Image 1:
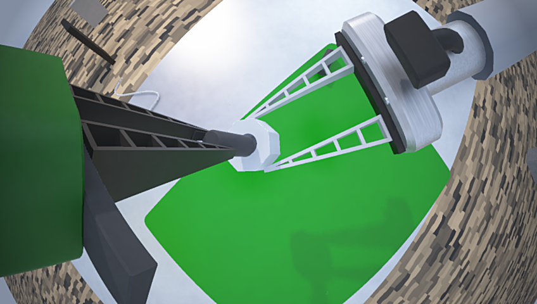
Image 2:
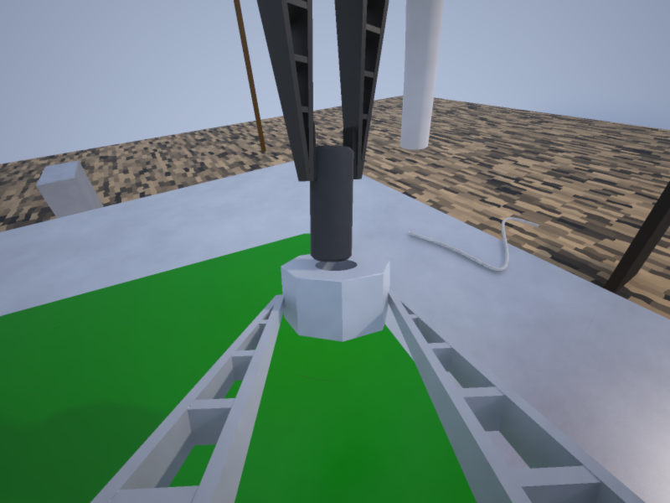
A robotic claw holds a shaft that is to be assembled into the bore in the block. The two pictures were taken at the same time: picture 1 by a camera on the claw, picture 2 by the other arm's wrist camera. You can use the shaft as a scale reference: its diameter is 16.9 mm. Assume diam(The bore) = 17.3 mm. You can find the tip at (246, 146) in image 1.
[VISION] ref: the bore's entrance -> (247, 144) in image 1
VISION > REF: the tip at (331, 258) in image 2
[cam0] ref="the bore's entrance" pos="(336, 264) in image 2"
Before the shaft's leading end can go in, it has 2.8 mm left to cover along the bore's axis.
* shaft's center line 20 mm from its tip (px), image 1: (231, 144)
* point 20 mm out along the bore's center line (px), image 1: (234, 142)
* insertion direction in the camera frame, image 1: [0.40, 0.00, 0.92]
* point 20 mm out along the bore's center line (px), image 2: (335, 215)
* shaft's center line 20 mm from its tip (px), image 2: (331, 208)
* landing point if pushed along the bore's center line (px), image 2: (331, 264)
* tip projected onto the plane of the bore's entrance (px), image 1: (247, 146)
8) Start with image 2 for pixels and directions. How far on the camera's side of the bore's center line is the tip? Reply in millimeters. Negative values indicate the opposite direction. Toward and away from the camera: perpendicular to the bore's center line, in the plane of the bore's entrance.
-0.3
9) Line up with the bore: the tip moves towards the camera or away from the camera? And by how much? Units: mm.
0.3 mm towards
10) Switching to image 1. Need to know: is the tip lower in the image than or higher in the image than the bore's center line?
lower
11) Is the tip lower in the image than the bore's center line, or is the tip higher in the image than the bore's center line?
lower
